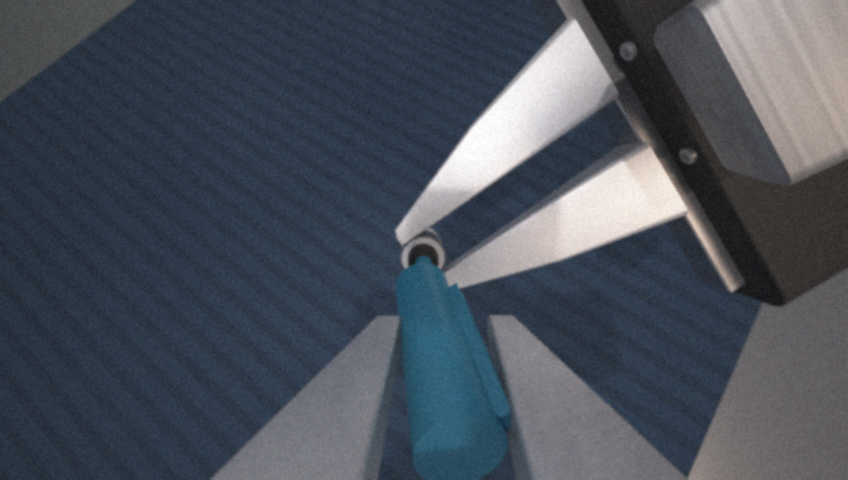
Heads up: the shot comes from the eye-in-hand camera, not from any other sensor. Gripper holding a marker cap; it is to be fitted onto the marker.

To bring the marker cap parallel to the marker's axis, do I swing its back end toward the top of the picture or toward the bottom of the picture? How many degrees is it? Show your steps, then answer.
Leading end at [421, 285]
50 mm back along its center line: [459, 446]
If it were straight, that would be at [424, 381]
The difference has a component of 72.5 px toward the bottom of the picture
At about 6.25 px/mm, that's 72.5 / 6.25 = 11.6 mm
Its back end leans asin(11.6 / 50) = 13° that way, so its leading end points toward the top of the picture
Answer: up, 13°
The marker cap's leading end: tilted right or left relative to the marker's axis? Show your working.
Leading end at [421, 285]
50 mm back along its center line: [459, 446]
If it were straight, that would be at [424, 381]
The difference has a component of 36.4 px right
At about 6.8 px/mm, that's 36.4 / 6.8 = 5.4 mm
Its back end leans asin(5.4 / 50) = 6° that way, so its leading end points left
Answer: left
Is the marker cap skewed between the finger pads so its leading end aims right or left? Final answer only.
left
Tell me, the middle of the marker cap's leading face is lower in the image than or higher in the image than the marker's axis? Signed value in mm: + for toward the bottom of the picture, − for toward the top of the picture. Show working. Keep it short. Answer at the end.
Leading end at [421, 285], marker at [423, 267]
Gap along the axis ≈ 6.2 mm
Pushed straight on, it lands at [421, 280]
Its miss has a component of 12.6 px toward the bottom of the picture
Scale that way ≈ 3.26 px/mm
Offset = 12.6 / 3.26 = 3.9 mm
Answer: 3.9
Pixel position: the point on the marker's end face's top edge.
[423, 262]
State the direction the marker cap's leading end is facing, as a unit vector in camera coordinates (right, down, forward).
[-0.15, -0.37, 0.92]
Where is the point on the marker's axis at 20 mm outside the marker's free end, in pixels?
[424, 285]
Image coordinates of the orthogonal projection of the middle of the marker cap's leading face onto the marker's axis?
[424, 272]
